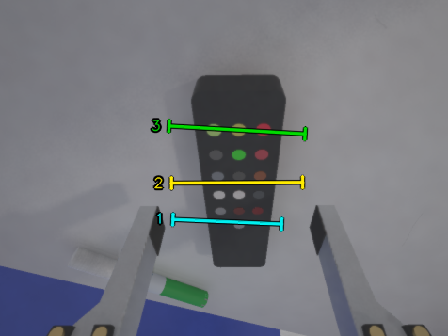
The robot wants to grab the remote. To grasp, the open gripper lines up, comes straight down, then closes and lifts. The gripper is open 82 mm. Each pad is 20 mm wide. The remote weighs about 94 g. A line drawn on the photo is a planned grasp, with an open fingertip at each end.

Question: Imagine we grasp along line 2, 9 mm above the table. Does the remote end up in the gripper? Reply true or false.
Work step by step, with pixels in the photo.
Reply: Open fingertips: [171, 183] and [302, 182]
Way in: clear.
The fingers overlap it by 8 mm from their tips.
Width at the pads: 42 mm
Once gripped, the pads press on it head-on.
Weight: about 94 g
Center of mass: [238, 196], 13 mm horizontally from the middle of where it's gripped
The pads can hold that.
Answer: true
